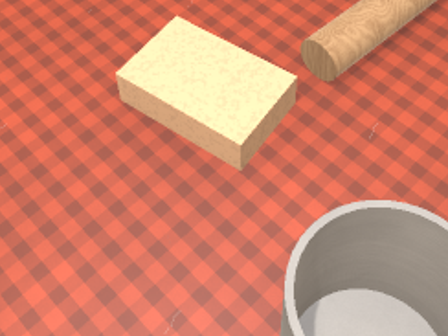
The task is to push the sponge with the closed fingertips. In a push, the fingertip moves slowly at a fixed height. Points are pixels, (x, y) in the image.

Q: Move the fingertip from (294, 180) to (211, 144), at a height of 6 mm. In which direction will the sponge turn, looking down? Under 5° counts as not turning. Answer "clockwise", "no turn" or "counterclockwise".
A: clockwise
